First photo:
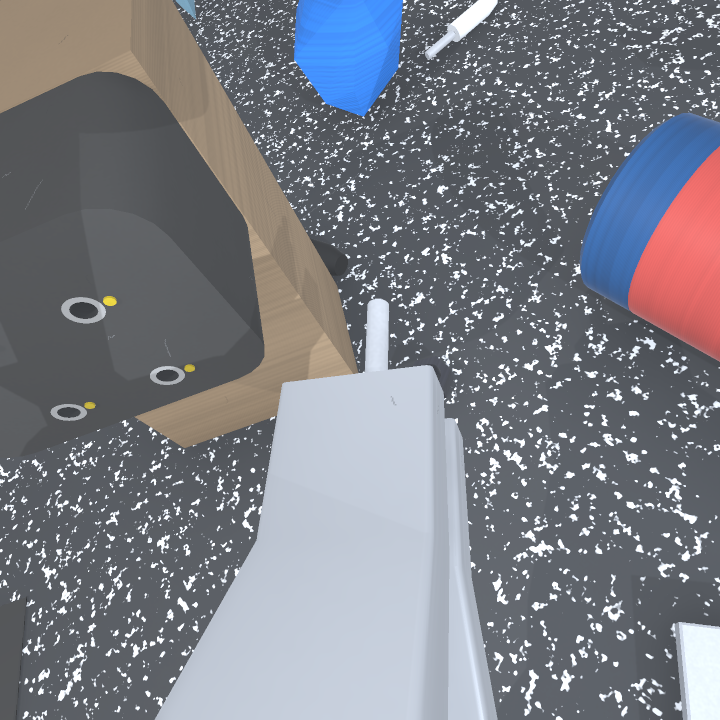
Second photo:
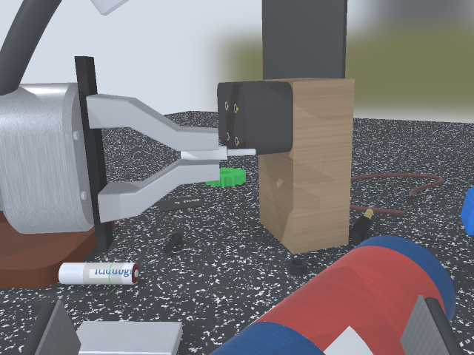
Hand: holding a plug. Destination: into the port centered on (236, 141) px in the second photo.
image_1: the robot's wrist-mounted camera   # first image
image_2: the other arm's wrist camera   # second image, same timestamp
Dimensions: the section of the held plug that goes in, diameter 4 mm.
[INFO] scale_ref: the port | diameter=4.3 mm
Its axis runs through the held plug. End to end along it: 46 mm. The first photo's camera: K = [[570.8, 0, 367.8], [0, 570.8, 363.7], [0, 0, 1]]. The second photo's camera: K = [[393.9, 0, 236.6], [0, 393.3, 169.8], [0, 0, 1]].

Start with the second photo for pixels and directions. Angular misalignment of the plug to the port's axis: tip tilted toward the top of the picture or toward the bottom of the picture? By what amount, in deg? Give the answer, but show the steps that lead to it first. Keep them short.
Tip at x=255, y=151
30 mm back along its center line: x=207, y=153
If it were straight, that would be at x=208, y=156
The difference has a component of 3.1 px toward the top of the picture
At about 1.65 px/mm, that's 3.1 / 1.65 = 1.9 mm
Its back end leans asin(1.9 / 30) = 4° that way, so its tip points toward the bottom of the picture
So: Down, 4°
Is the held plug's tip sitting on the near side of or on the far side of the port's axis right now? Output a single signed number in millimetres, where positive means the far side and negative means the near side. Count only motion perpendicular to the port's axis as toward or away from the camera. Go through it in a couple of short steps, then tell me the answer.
The second photo: tip at x=255, y=151, port at x=236, y=141
The first photo: tip at x=378, y=302, port at x=167, y=375
Let g be the gap along the axis, d the offset away from the second photo's camera, and s the offset downward in the second photo
s ≈ 8.3 mm
In the second photo it looks -11.1 mm out along the axis: 0.96 g + 0.29 d = -11.1
In the first photo it looks 37.3 mm across the axis (right is positive): -0.71 d + 0.7 s = 37.3
Solving: g = 1.8 mm, d = -44.4 mm
So: -44.4
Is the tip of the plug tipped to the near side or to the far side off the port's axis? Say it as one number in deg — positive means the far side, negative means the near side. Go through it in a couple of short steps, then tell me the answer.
If it were straight, the plug would be seen about 70° from end-on
It's seen about 84° from end-on
Its back end leans 84 - 70 = 14° to the far side, so its tip points to the near side
So: -14
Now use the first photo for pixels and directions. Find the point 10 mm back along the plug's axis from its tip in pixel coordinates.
x=377, y=348
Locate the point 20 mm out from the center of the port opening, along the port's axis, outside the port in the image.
x=169, y=466
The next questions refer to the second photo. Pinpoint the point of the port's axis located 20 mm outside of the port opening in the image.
x=209, y=143
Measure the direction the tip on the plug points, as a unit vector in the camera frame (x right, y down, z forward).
[1.00, -0.04, 0.05]
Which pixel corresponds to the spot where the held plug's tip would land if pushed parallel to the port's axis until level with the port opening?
x=258, y=151
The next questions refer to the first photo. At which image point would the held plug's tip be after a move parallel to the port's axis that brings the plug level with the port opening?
x=376, y=295
